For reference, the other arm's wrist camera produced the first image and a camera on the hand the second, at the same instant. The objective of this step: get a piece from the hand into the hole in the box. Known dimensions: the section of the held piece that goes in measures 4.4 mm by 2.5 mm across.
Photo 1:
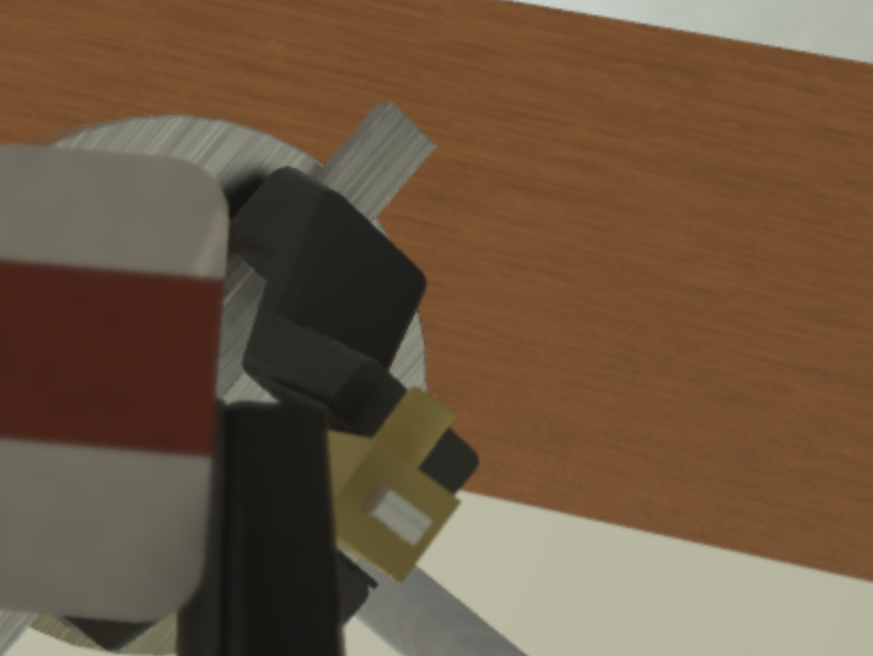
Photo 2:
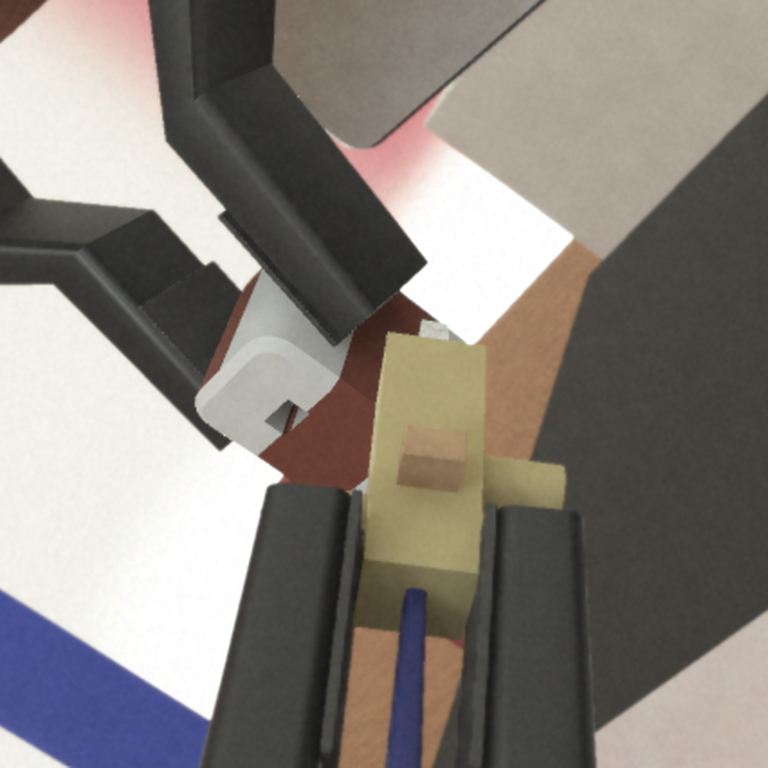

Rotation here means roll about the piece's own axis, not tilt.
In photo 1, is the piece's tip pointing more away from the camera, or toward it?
toward
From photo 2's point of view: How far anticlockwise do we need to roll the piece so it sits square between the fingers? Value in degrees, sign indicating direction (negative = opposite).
4
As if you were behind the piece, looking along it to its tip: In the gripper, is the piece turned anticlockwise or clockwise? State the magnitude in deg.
4 deg clockwise
